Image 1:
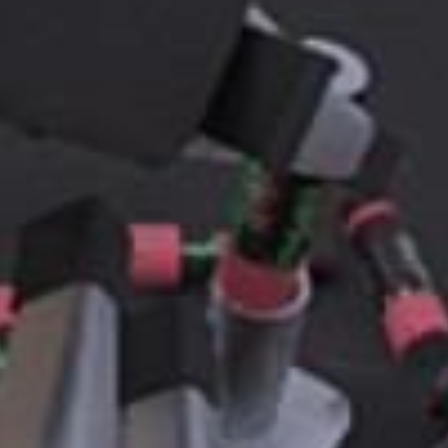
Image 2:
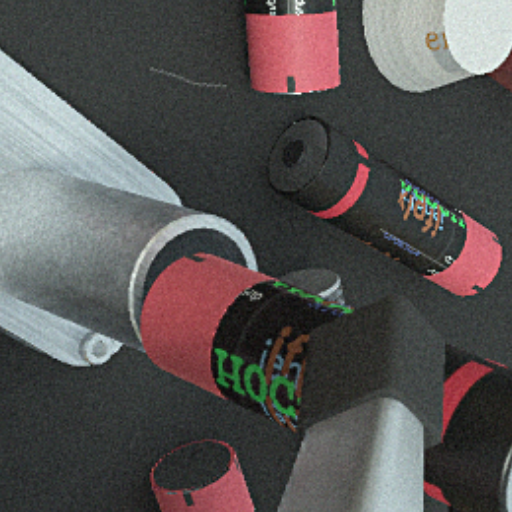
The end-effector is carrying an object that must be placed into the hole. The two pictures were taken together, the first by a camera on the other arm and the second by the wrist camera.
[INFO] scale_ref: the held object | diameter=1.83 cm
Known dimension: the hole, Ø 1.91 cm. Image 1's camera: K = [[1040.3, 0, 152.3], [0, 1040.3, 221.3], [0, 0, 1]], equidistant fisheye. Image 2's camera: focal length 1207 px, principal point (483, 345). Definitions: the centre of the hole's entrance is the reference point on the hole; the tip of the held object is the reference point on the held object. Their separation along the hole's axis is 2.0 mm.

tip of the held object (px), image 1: (253, 283)
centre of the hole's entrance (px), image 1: (262, 281)
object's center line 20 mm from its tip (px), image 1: (273, 225)
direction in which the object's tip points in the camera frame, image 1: [-0.15, 0.68, 0.72]
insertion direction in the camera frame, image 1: [-0.07, 0.74, 0.67]
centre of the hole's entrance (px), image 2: (197, 291)
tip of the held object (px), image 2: (190, 313)
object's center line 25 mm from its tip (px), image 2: (309, 363)
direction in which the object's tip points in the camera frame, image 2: [-0.78, -0.29, 0.55]
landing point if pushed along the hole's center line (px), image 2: (182, 310)
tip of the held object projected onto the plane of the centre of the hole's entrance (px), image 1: (252, 289)

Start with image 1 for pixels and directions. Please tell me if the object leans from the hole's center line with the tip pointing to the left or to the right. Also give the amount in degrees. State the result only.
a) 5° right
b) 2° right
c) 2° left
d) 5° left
d

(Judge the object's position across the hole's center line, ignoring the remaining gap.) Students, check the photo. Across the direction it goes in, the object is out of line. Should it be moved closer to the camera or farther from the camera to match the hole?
Farther

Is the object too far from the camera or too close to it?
Too close to the camera, by 3 mm.

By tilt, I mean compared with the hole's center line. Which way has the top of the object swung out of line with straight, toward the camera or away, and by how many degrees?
Toward the camera, 3°

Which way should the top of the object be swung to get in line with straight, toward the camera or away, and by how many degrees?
Away from the camera, 3°

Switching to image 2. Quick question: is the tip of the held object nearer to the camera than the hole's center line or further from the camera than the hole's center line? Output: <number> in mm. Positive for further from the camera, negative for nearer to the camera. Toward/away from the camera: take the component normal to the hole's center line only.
-1

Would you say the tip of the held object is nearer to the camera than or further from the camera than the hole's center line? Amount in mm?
1 mm nearer
